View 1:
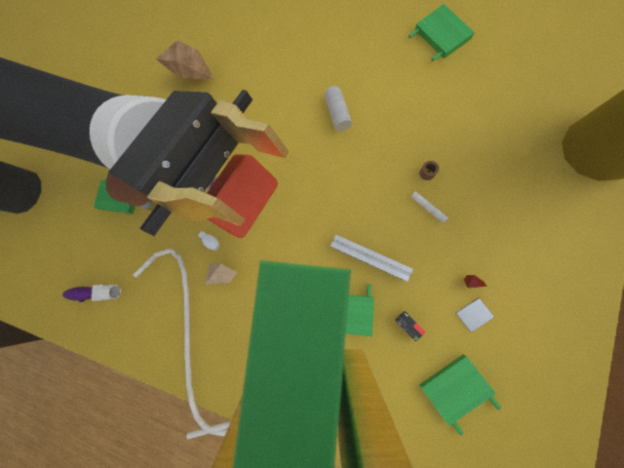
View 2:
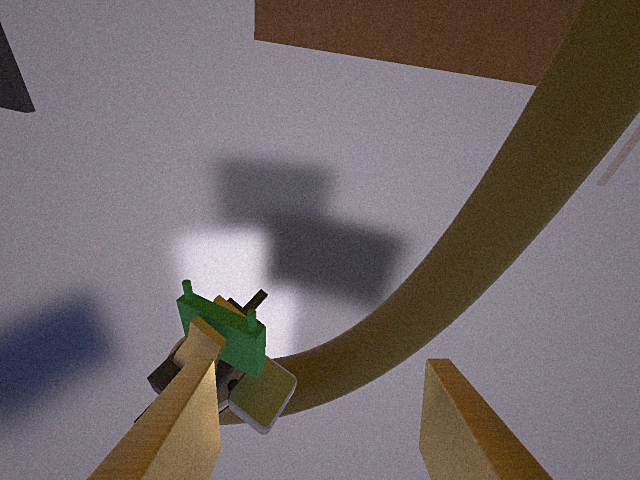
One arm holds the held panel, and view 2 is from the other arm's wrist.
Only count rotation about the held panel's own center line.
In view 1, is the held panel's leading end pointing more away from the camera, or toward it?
away
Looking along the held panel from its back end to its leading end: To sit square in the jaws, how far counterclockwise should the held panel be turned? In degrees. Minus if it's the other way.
6
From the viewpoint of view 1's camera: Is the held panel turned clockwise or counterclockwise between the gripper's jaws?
clockwise
